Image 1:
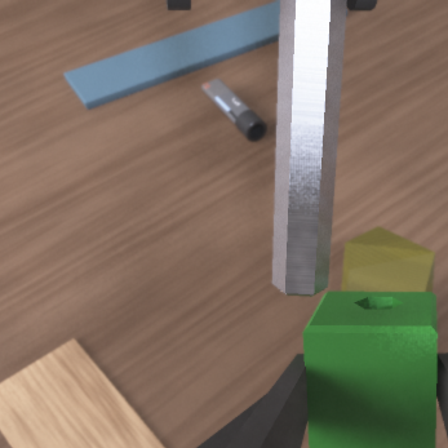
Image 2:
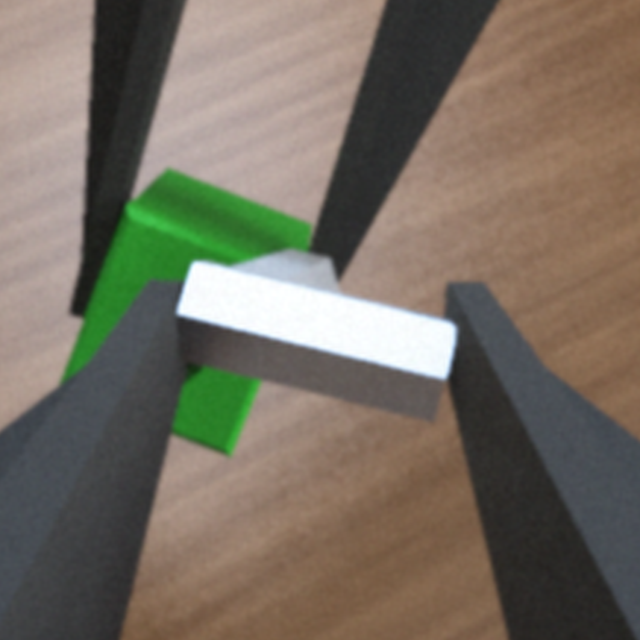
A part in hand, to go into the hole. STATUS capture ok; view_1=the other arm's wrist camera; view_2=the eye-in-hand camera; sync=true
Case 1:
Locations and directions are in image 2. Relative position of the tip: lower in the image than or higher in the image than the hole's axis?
Higher

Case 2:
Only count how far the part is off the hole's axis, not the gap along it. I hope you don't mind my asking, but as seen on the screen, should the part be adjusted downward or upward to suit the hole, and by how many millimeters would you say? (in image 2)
Downward, 10 mm

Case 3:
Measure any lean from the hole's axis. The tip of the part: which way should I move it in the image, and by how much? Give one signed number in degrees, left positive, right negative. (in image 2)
4°

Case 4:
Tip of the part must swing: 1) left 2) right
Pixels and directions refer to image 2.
1

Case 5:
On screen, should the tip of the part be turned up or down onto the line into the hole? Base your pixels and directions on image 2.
up

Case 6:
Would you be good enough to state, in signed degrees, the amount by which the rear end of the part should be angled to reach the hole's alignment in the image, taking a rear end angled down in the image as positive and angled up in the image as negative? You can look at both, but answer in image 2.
+7°

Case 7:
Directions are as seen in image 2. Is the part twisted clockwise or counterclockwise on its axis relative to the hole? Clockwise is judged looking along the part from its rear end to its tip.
Counterclockwise

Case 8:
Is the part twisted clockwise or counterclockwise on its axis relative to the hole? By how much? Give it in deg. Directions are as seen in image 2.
Counterclockwise, 9 deg

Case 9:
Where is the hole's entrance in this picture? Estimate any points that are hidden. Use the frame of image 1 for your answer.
(378, 302)

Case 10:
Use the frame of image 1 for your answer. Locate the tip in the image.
(300, 288)

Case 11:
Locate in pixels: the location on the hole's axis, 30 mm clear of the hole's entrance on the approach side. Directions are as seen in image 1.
(376, 147)

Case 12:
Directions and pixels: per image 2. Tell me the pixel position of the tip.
(302, 287)

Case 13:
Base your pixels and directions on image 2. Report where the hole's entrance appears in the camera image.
(166, 355)

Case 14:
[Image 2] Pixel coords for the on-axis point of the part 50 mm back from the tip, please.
(245, 319)

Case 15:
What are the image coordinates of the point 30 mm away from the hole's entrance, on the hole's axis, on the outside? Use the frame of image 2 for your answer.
(133, 420)

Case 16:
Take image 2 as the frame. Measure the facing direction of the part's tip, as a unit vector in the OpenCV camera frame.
[0.11, -0.03, 0.99]

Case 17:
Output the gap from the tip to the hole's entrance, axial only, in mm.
7 mm

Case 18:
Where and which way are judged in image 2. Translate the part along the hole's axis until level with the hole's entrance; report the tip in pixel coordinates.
(304, 276)

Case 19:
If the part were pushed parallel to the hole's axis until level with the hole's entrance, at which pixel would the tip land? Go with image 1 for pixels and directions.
(302, 327)

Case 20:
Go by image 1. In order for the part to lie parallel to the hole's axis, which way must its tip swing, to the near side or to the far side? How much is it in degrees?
Near side, 6 deg
